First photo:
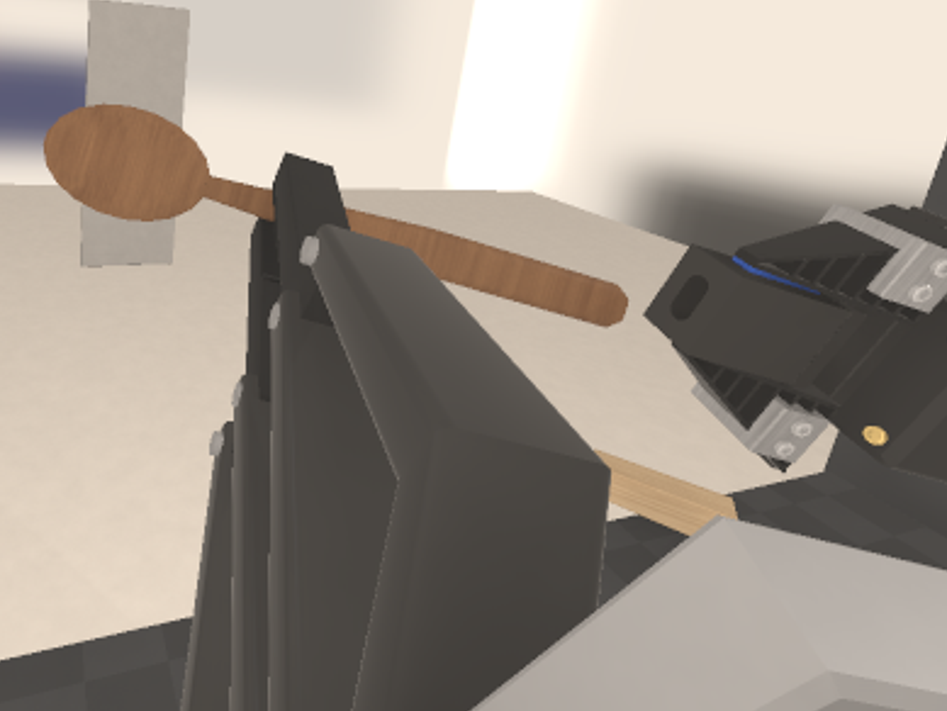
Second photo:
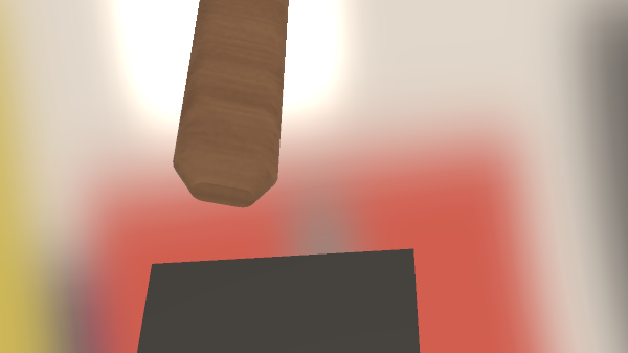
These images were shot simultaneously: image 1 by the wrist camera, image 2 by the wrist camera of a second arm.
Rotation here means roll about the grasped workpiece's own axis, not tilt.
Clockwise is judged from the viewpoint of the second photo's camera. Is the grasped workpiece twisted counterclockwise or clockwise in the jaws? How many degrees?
Clockwise, 29.0°
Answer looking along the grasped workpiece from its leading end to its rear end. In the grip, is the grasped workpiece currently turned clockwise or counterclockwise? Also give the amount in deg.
Clockwise, 29.0°
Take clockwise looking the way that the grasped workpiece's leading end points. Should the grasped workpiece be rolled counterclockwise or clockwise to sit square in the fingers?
Clockwise
